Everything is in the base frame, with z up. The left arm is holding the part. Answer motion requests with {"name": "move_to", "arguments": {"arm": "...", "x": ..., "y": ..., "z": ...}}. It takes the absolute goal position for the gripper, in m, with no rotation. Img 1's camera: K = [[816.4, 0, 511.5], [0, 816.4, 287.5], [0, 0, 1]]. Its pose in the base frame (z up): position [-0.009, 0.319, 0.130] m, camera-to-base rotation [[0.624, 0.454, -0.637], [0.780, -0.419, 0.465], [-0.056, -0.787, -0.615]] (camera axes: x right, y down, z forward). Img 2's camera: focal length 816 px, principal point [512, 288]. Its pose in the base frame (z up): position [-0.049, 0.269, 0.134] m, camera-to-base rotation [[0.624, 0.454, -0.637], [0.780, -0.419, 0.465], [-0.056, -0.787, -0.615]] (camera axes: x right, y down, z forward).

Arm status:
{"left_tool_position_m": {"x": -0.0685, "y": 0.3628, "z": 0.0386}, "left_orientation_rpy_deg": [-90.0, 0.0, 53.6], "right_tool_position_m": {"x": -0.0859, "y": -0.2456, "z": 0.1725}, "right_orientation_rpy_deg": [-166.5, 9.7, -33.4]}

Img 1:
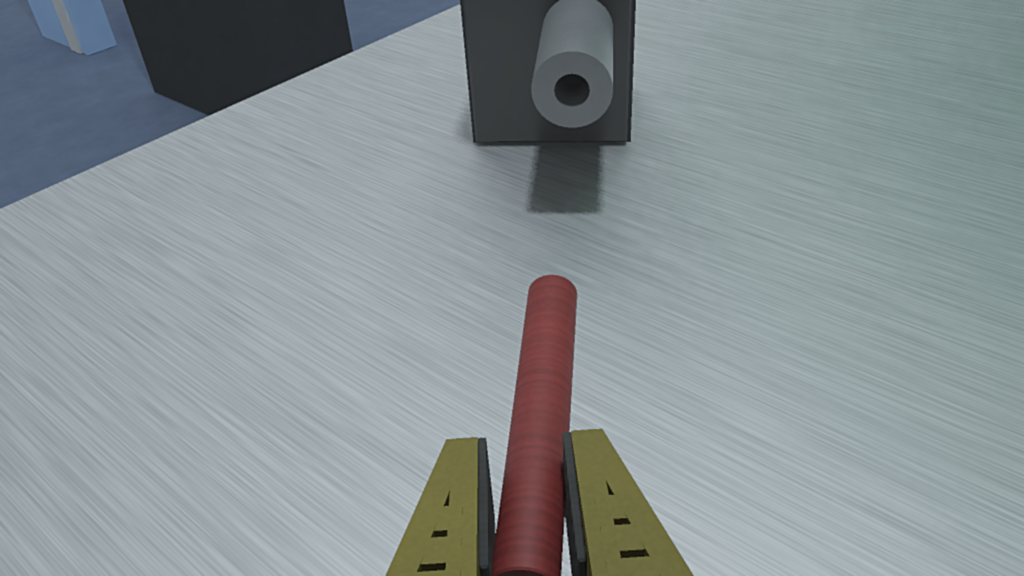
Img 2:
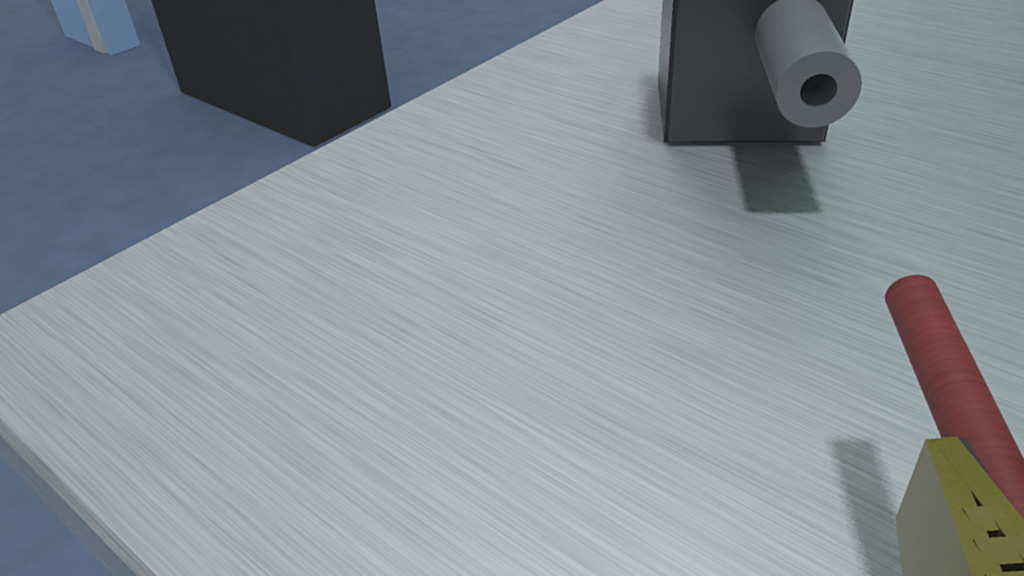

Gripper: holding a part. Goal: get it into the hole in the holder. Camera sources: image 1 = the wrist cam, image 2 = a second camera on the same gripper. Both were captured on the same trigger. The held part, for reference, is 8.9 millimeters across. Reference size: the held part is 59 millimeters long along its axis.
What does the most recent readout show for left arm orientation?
[-90.0, 0.0, 53.6]
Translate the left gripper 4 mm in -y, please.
{"name": "move_to", "arguments": {"arm": "left", "x": -0.0685, "y": 0.3588, "z": 0.0386}}
